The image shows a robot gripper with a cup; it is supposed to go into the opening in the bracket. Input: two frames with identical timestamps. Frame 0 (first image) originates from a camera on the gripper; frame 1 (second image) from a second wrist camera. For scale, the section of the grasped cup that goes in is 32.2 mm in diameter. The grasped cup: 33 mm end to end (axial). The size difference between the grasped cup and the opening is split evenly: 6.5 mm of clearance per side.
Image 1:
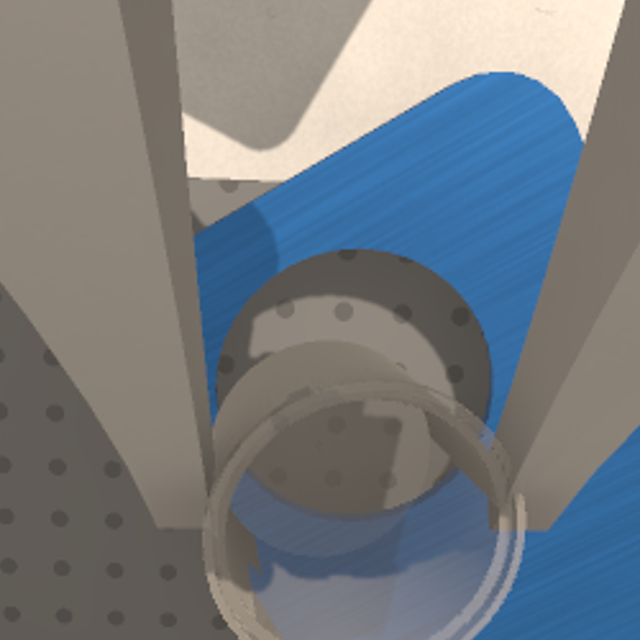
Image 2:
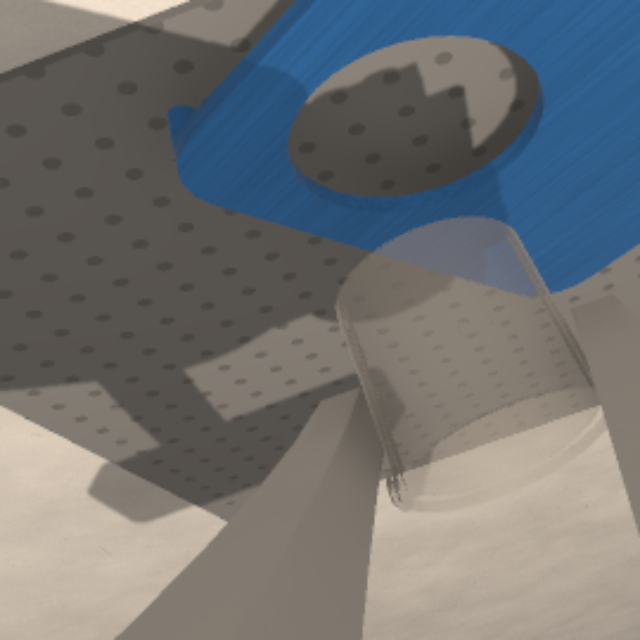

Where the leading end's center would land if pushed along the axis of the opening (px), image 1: (318, 402)
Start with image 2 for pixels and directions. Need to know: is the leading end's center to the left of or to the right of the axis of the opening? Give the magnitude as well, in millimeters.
Left, 5.4 mm
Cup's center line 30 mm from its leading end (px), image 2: (501, 439)
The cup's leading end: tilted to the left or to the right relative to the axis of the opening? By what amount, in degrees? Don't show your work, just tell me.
Left, 7°
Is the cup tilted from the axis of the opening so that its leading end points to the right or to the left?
Left
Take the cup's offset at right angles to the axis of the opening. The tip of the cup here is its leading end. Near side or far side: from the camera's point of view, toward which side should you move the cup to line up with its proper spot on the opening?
Near side
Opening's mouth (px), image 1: (354, 392)
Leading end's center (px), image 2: (430, 281)
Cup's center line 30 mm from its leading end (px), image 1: (362, 534)
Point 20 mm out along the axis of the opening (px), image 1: (361, 427)
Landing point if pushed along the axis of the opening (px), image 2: (391, 150)
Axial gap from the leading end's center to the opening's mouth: 27.4 mm
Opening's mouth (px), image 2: (418, 133)
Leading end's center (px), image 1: (323, 454)
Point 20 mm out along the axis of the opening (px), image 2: (448, 227)
